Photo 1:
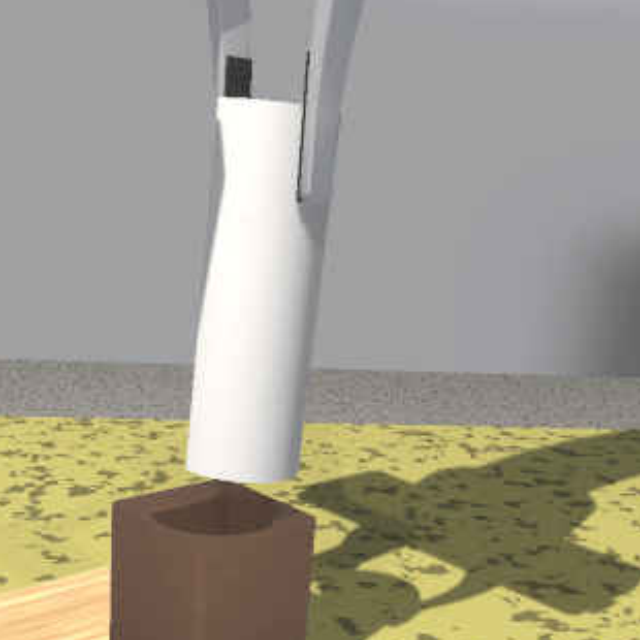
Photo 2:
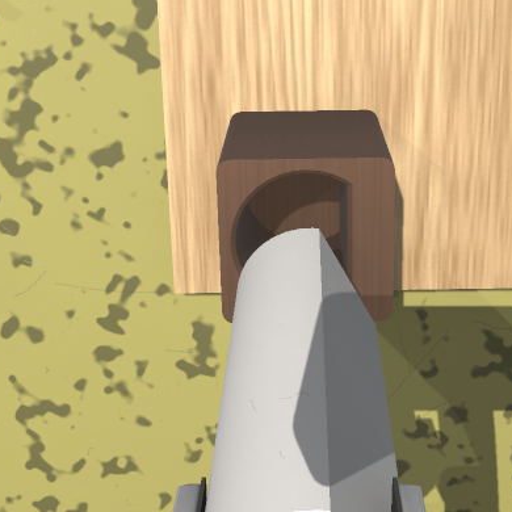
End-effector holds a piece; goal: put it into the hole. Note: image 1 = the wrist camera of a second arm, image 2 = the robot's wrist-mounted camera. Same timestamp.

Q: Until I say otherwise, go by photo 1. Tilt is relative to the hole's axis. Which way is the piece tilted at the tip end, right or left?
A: Left
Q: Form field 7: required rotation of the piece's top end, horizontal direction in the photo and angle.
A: Left, 2°
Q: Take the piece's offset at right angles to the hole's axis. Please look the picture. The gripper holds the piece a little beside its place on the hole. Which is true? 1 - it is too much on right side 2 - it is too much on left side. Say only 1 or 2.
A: 1
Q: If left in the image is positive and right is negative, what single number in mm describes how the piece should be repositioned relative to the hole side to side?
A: +5 mm
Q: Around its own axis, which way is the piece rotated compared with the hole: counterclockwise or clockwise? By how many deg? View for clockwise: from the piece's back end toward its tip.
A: counterclockwise, 28°
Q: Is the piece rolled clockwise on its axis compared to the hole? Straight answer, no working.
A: no
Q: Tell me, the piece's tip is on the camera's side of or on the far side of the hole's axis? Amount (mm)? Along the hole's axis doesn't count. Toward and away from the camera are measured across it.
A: far side, 5 mm
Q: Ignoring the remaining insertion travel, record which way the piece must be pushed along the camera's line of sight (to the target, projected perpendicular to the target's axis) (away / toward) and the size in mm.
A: Toward, 5 mm
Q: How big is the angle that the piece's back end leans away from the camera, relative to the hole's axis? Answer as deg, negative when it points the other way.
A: 1
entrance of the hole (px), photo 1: [213, 510]
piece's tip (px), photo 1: [237, 464]
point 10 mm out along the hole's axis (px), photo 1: [215, 472]
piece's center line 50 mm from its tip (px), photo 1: [258, 261]
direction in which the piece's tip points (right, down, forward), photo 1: [-0.10, 0.96, 0.27]
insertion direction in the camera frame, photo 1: [-0.06, 0.95, 0.29]
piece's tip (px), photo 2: [310, 296]
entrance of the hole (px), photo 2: [306, 242]
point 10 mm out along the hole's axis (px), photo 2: [307, 260]
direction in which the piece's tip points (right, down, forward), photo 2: [0.00, -0.34, 0.94]
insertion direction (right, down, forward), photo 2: [0.00, -0.30, 0.96]
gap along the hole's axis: 11 mm
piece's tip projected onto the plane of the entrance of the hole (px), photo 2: [310, 275]
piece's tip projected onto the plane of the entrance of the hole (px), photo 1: [235, 504]
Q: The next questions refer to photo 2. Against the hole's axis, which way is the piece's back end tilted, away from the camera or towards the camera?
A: away
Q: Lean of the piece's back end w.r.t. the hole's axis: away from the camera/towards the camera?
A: away
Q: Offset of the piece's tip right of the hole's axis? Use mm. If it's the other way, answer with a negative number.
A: 1
